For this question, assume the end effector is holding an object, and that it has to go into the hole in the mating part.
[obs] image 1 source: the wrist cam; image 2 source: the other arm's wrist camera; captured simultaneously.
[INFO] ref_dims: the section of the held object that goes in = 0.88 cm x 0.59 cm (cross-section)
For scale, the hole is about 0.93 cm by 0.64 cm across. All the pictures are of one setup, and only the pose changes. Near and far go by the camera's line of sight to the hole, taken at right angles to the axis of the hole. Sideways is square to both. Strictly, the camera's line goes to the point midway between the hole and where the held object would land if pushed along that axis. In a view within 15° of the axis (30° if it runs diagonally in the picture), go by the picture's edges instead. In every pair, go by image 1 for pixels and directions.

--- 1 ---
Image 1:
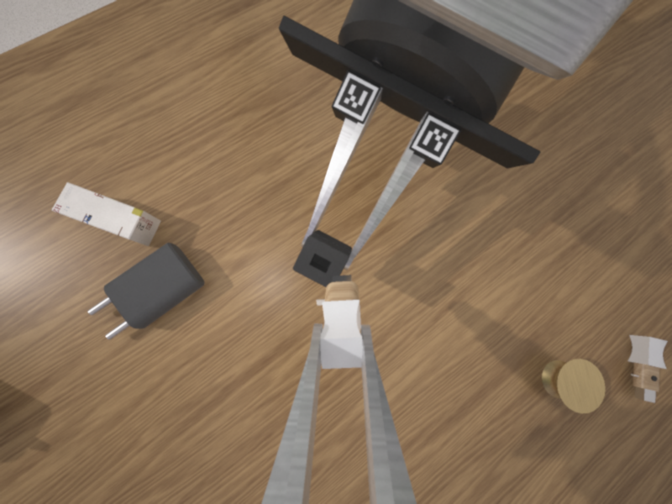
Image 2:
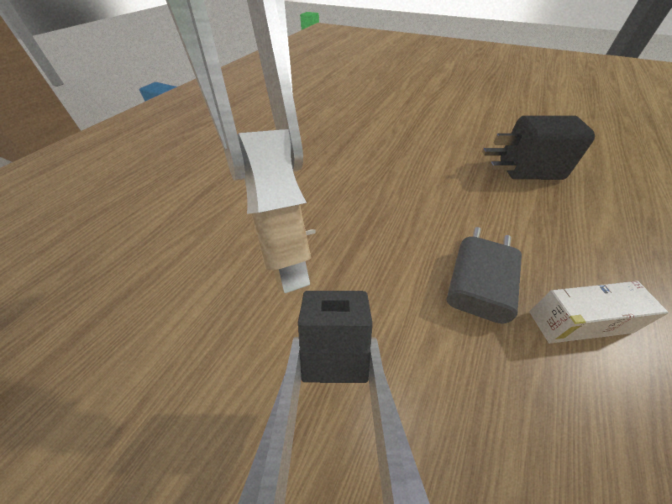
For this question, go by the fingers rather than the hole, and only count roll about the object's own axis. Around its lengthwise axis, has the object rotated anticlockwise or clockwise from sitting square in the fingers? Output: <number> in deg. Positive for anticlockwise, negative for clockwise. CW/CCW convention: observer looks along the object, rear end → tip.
+5
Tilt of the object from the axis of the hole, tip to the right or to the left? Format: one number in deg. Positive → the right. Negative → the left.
-11
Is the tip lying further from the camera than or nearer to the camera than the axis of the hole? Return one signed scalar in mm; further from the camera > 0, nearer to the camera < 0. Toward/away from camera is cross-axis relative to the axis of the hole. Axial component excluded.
+0.8
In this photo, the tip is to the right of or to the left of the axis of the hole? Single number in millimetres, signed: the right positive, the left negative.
+13.1
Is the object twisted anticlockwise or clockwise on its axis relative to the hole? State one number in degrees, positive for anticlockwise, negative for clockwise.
+31
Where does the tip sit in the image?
(342, 280)
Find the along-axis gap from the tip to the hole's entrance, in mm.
6.6 mm

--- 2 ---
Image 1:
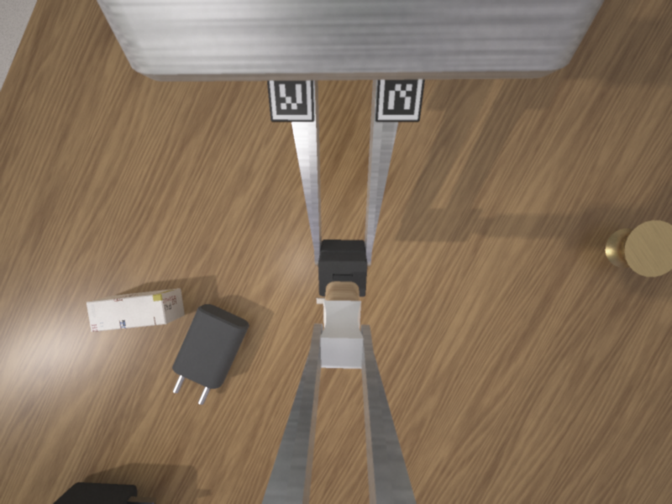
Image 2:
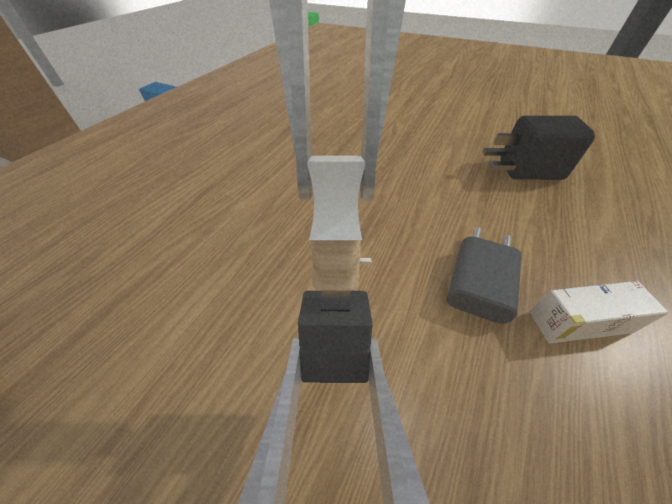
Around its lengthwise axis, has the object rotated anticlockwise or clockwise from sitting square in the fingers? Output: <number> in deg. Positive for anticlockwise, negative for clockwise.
0
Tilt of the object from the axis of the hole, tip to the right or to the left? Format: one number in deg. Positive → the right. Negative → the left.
0
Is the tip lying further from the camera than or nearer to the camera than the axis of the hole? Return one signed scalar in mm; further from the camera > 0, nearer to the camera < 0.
0.0
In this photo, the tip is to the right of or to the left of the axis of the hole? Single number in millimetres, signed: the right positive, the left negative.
0.0
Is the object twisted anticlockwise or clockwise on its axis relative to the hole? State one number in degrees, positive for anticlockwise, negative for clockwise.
0
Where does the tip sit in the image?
(342, 280)
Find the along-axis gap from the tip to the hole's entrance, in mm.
0.4 mm
